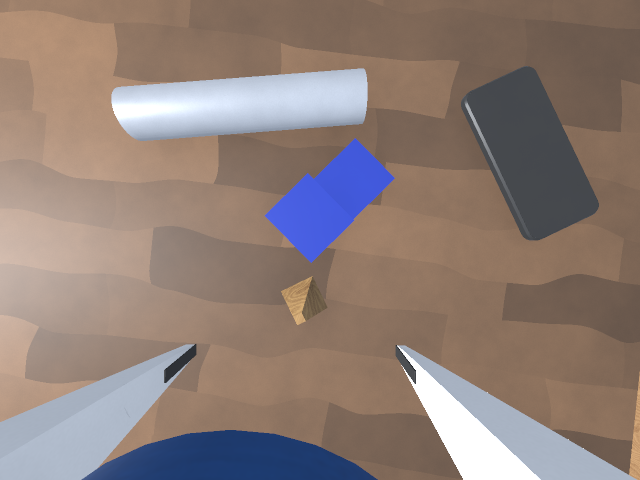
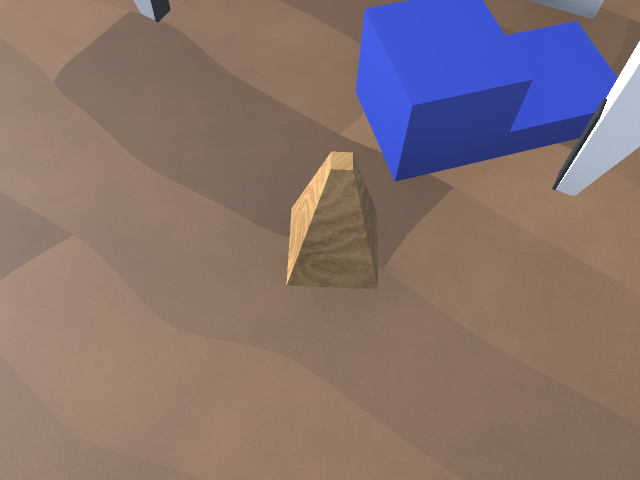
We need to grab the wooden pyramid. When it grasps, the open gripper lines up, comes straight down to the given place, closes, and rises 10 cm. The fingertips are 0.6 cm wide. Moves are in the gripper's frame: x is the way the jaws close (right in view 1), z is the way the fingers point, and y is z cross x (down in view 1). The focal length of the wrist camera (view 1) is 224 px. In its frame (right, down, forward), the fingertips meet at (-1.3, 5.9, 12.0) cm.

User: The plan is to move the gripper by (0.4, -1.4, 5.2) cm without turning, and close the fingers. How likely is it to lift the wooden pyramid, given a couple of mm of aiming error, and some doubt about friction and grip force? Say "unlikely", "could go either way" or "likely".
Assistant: unlikely

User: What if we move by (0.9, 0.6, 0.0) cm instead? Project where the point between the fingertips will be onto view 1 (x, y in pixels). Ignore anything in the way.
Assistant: (312, 360)

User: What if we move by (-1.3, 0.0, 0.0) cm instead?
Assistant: (271, 349)
